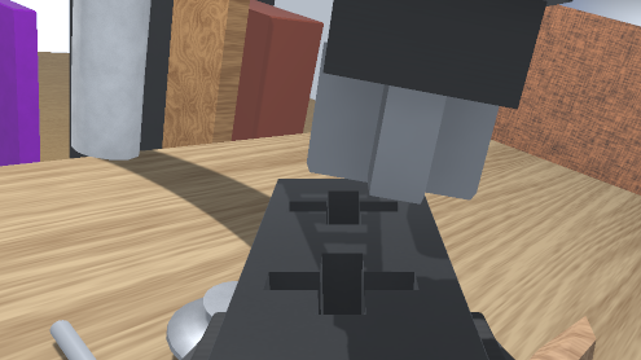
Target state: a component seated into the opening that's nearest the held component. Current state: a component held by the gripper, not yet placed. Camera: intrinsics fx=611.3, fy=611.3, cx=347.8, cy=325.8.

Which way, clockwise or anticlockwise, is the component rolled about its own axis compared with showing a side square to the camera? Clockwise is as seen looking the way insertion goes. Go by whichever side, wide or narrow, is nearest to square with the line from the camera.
Anticlockwise
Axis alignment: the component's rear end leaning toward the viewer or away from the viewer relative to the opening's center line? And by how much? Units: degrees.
Away, 4 deg
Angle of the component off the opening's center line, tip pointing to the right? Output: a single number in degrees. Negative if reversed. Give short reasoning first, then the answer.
Tip at (389, 181)
20 mm back along its center line: (420, 22)
If it were straight, that would be at (394, 20)
The difference has a component of 27.4 px to the right
At about 8.09 px/mm, that's 27.4 / 8.09 = 3.4 mm
Its rear end leans asin(3.4 / 20) = 10° that way, so its tip points to the left
Answer: -10
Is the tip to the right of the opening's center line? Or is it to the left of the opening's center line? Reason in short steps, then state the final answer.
Tip at (389, 181), opening at (341, 280)
Gap along the axis ≈ 16.2 mm
Pushed straight in, it lands at (385, 288)
Its miss has a component of 44.4 px to the right
Scale that way ≈ 6.54 px/mm
Offset = 44.4 / 6.54 = 6.8 mm
Answer: Right
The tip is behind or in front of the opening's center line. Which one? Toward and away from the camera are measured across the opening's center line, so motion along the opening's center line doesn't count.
In front
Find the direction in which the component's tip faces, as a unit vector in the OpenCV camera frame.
[-0.17, 0.90, 0.41]
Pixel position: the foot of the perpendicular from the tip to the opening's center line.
(340, 176)
